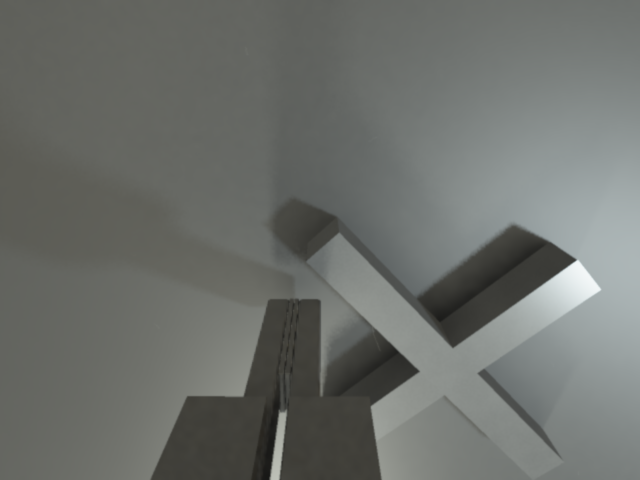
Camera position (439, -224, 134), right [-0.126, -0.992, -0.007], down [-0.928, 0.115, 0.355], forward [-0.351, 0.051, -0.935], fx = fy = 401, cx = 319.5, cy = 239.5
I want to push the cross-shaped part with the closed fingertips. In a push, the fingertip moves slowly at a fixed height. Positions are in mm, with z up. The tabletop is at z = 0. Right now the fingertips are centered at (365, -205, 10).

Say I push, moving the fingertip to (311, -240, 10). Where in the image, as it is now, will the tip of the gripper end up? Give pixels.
(402, 422)

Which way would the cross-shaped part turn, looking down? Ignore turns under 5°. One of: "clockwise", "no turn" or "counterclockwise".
counterclockwise
